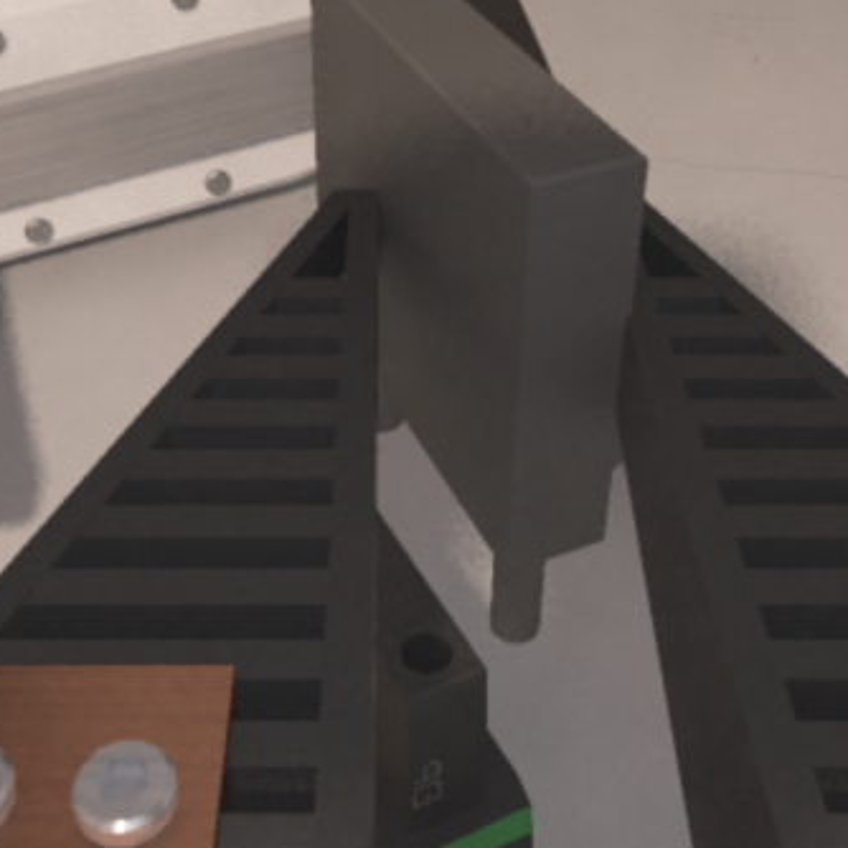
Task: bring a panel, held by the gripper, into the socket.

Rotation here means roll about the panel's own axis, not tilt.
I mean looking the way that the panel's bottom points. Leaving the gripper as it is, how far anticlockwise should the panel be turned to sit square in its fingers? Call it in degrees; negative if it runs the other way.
-24
